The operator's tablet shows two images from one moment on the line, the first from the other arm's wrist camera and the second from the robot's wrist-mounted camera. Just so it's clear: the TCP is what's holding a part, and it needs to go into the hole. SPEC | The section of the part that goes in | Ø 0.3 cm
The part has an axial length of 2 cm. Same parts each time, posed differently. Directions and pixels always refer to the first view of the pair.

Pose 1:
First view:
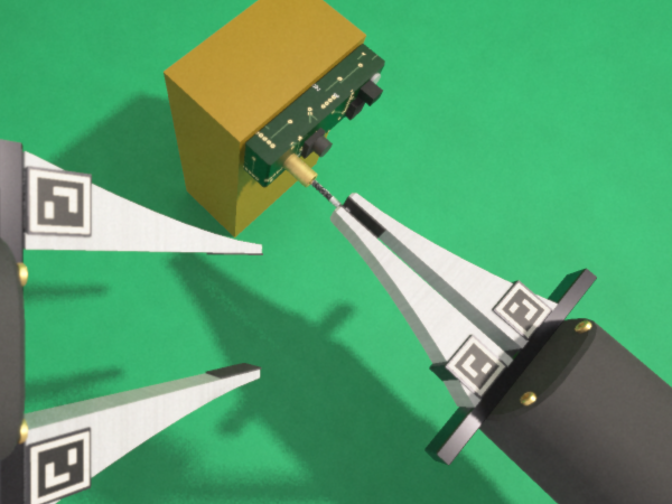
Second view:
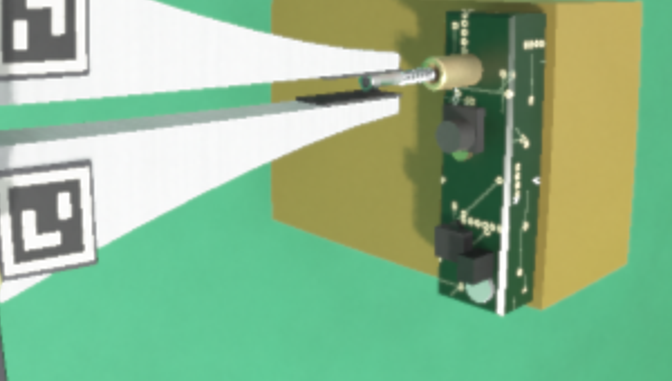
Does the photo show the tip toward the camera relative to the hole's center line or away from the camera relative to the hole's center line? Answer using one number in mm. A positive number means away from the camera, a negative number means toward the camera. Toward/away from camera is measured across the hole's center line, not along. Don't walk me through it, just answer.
0.0
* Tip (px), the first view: (312, 182)
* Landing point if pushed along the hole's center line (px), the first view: (311, 181)

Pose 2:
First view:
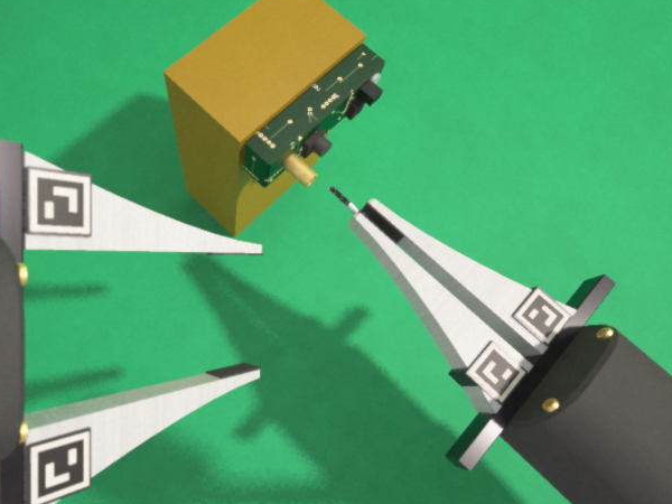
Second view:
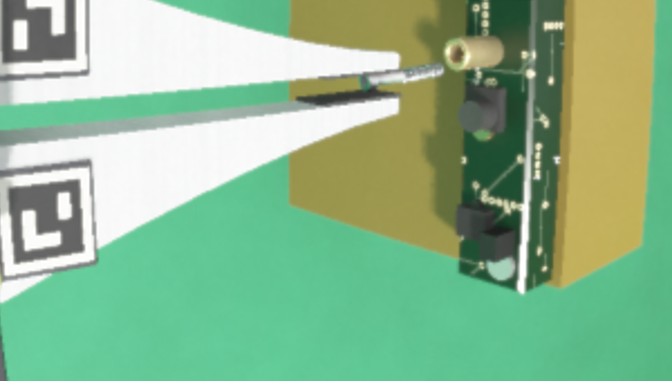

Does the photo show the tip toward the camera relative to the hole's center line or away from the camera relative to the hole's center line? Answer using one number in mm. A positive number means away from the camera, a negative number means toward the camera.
-0.3
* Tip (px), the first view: (330, 187)
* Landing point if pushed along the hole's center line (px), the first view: (317, 175)

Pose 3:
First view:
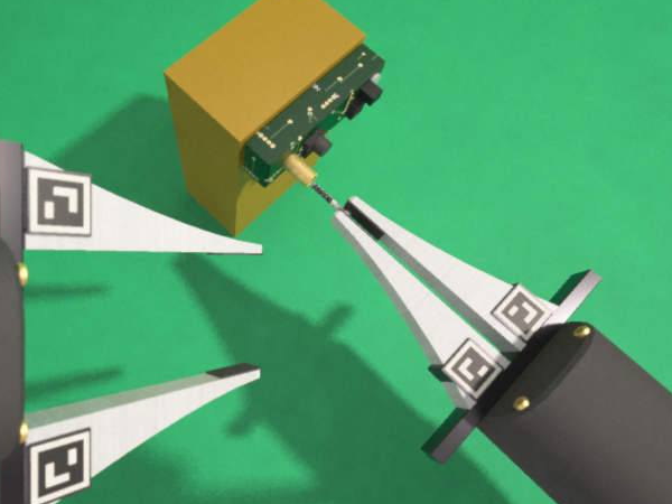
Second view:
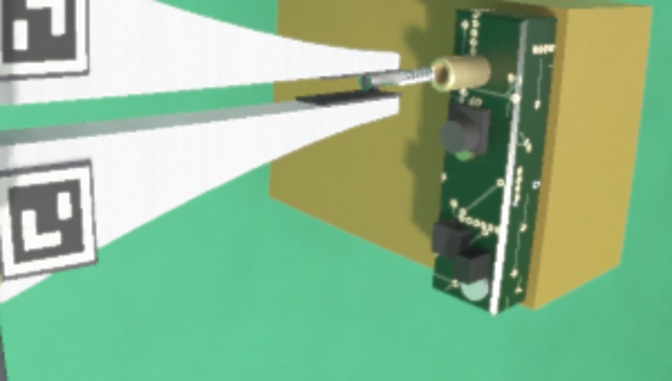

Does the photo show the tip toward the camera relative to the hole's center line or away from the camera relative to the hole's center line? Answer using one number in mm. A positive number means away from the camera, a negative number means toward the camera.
1.6
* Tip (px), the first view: (313, 185)
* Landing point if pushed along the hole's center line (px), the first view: (311, 183)

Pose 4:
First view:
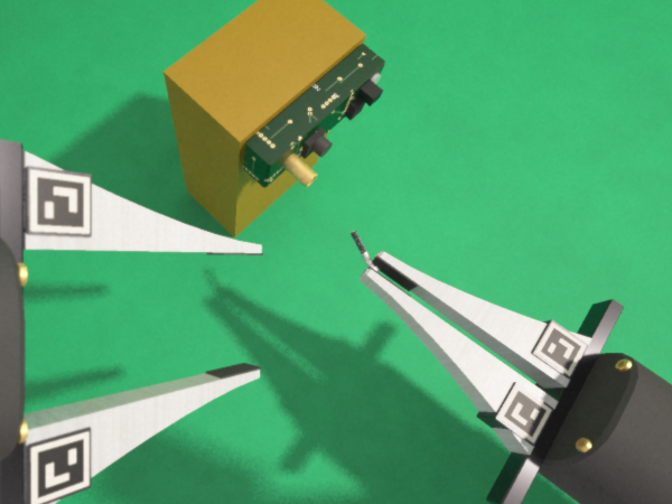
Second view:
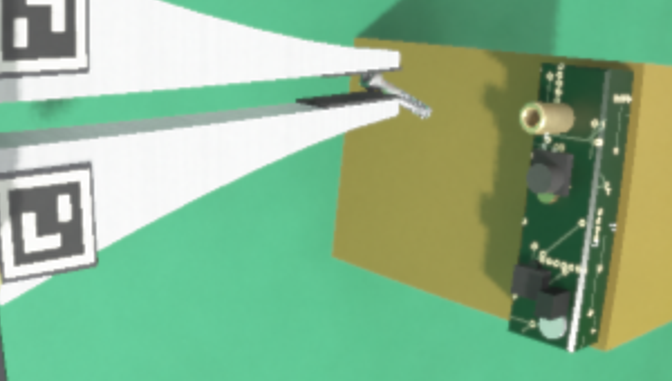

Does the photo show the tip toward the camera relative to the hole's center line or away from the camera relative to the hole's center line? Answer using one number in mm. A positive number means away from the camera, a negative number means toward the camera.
9.0
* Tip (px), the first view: (352, 232)
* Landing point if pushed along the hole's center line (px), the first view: (308, 191)

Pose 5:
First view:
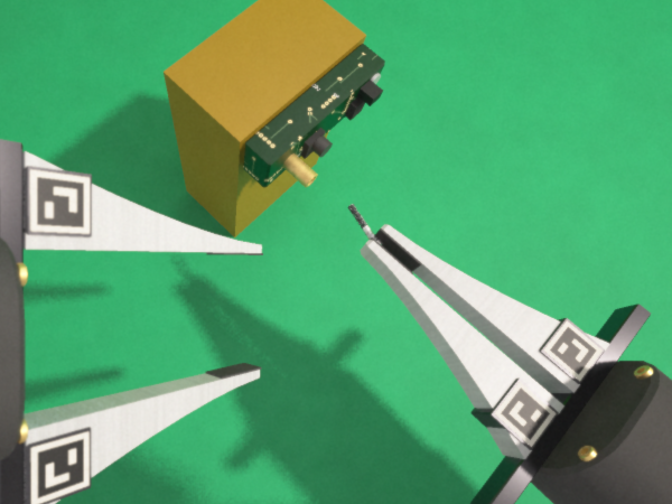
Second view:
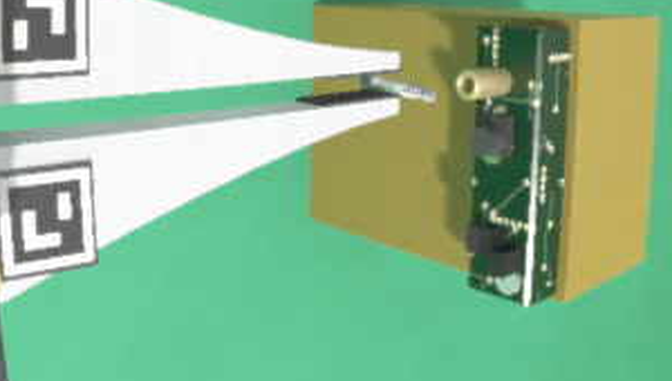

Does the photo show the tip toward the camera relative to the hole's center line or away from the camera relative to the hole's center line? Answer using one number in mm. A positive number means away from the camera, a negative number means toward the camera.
-5.3
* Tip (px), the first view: (350, 205)
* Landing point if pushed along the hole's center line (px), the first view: (315, 173)
